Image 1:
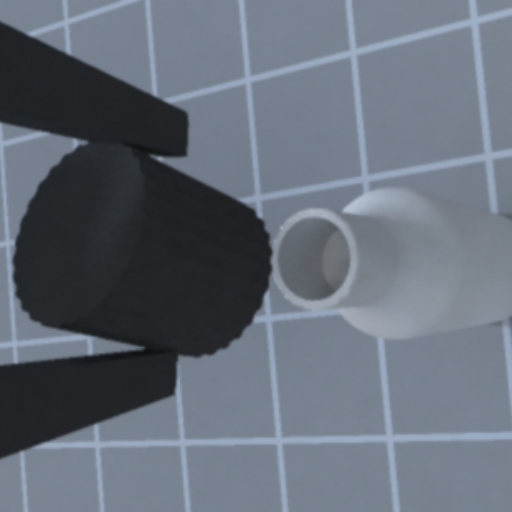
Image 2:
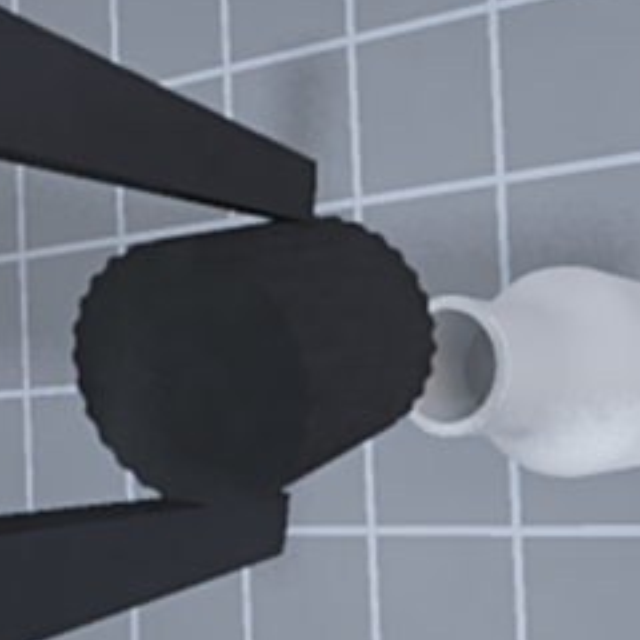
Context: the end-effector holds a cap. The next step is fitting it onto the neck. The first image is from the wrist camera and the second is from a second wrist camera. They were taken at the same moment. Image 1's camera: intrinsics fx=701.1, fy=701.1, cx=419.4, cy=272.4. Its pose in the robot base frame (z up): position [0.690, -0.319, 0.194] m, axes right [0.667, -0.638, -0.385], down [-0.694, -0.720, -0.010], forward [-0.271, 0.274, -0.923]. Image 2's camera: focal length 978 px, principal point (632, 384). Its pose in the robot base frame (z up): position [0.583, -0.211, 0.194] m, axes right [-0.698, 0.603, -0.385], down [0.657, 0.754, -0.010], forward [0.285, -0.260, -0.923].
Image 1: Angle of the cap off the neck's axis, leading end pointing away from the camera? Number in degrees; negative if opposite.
-7
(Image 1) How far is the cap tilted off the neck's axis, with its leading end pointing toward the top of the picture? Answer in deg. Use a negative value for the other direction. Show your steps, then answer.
Leading end at (209, 276)
20 mm back along its center line: (103, 239)
If it were straight, that would be at (111, 276)
The difference has a component of 36.4 px toward the top of the picture
At about 7.3 px/mm, that's 36.4 / 7.3 = 5.0 mm
Its tail end leans asin(5.0 / 20) = 14° that way, so its leading end points toward the bottom of the picture
So: -14
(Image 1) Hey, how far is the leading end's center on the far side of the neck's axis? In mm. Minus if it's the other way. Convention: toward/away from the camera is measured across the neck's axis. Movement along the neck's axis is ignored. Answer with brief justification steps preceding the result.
Image 1: leading end at (209, 276), neck at (313, 258)
Image 2: leading end at (333, 329), neck at (446, 365)
Let g be the gap along the axis, d the offset away from image 1's camera, and s the offset downward in image 1
s ≈ 3.7 mm
In image 1 it looks 16.5 mm out along the axis: 0.52 g + 0.85 d - 0.02 s = 16.5
In image 2 it looks 13.1 mm out along the axis: 0.55 g - 0.83 d - 0.03 s = 13.1
Solving: g = 27.8 mm, d = 2.5 mm
So: 2.5
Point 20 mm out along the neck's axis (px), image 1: (251, 255)
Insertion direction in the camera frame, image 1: [0.39, 0.01, 0.92]
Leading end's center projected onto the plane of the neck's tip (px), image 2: (463, 341)
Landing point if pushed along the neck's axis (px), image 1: (301, 277)
